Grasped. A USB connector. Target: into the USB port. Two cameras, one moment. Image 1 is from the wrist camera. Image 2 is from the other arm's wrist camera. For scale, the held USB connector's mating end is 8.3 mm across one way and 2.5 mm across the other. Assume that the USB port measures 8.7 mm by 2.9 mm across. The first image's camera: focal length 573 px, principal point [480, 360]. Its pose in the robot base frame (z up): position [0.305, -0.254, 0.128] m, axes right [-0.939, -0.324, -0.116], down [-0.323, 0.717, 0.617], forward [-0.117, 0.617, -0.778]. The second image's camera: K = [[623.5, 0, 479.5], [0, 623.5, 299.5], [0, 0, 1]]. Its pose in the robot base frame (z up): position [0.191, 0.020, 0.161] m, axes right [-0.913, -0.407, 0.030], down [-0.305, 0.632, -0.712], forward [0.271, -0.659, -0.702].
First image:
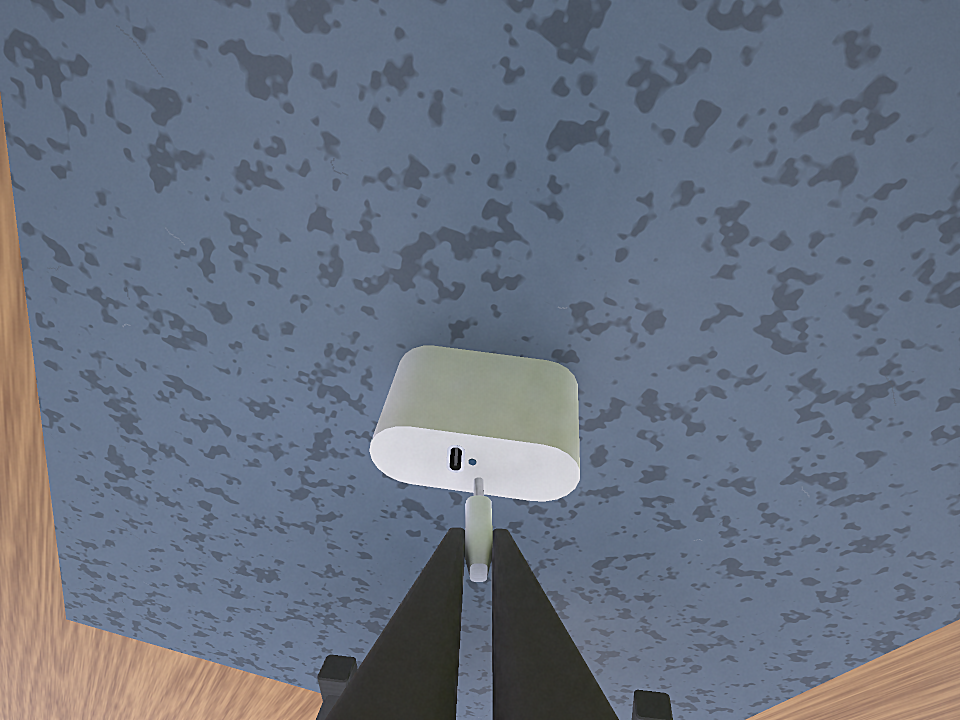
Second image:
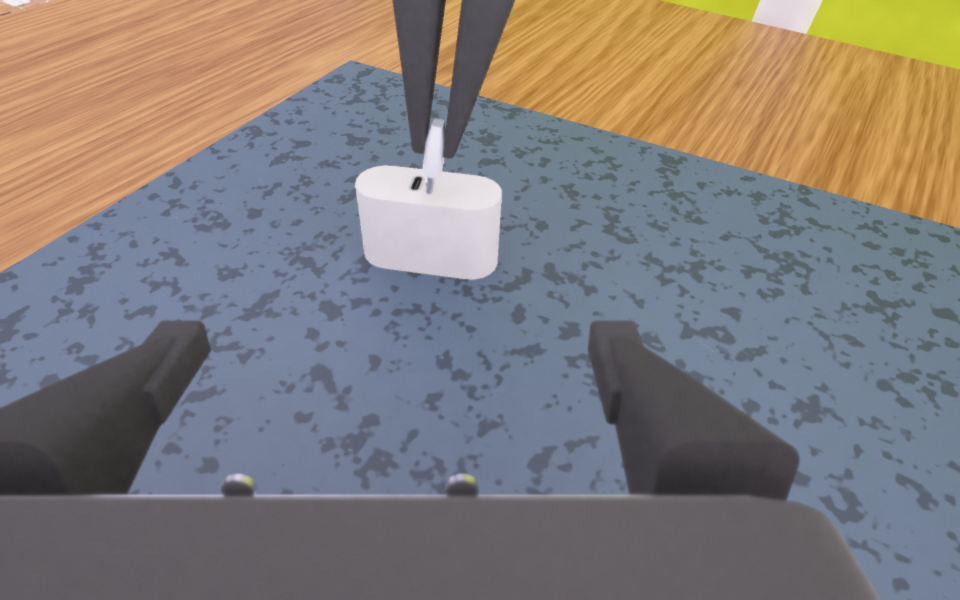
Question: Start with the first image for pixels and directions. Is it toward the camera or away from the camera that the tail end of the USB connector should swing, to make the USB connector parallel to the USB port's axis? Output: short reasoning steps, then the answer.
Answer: Tip at [478, 488]
20 mm back along its center line: [478, 555]
If it were straight, that would be at [467, 558]
The difference has a component of 4.9 px toward the camera
At about 2.53 px/mm, that's 4.9 / 2.53 = 1.9 mm
Its tail end leans asin(1.9 / 20) = 5° that way, so its tip points away from the camera
=> away
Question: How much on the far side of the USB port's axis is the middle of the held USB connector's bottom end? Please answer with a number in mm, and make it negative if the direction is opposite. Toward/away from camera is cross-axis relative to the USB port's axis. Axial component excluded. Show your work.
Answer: The first image: tip at [478, 488], USB port at [455, 459]
The second image: tip at [430, 188], USB port at [416, 183]
Let g be the gap along the axis, d the offset away from the first image's camera, and s the offset to the right in the first image
s ≈ 6.8 mm
In the first image it looks 6.1 mm out along the axis: 0.75 g + 0.66 d - 0.02 s = 6.1
In the second image it looks -2.0 mm out along the axis: 0.83 g - 0.53 d - 0.17 s = -2.0
Solving: g = 2.9 mm, d = 6.1 mm
=> 6.1
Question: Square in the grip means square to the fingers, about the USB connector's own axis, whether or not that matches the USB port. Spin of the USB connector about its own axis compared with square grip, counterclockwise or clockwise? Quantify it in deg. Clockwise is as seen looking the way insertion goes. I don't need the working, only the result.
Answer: 0°
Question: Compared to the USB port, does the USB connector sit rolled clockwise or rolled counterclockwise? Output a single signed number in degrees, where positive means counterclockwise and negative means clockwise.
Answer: 3
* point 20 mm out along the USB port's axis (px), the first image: [442, 526]
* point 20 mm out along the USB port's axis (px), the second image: [414, 133]
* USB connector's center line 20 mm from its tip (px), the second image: [436, 136]
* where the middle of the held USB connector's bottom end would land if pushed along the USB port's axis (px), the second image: [430, 195]
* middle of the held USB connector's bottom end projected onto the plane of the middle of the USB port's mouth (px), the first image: [479, 479]
